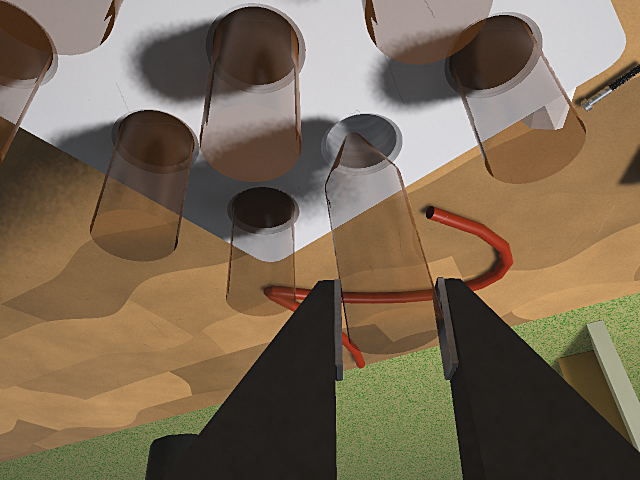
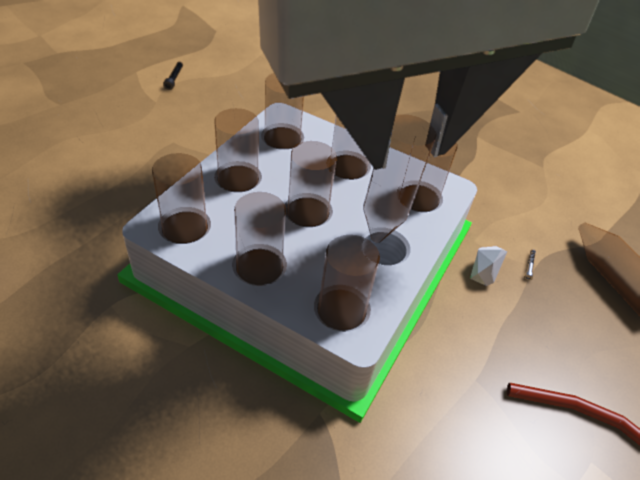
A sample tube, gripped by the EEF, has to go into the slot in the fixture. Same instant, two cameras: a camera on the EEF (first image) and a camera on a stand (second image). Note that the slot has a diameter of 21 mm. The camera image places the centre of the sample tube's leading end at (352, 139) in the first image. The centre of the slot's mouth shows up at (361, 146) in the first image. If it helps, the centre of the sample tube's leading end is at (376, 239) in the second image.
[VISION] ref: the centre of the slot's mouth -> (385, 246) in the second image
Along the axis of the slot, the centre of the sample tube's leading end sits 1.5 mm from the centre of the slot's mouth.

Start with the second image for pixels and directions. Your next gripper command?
Swing the sample tube's back end 2.7° to the left and 2.3° toward the viewer, pivoting on its tip. Shift the sample tube 4.6 mm to the right and 1.7 mm toward the viewer. Then guide it straight in.
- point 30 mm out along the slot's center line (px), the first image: (373, 224)
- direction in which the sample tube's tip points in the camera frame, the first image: [-0.11, -0.78, 0.62]
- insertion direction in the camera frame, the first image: [-0.05, -0.79, 0.61]
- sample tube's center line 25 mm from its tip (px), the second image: (388, 199)
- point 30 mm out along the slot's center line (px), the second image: (397, 199)
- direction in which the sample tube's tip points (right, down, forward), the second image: [-0.14, 0.69, 0.71]
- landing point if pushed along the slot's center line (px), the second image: (376, 241)
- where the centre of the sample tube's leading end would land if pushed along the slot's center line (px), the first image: (352, 136)
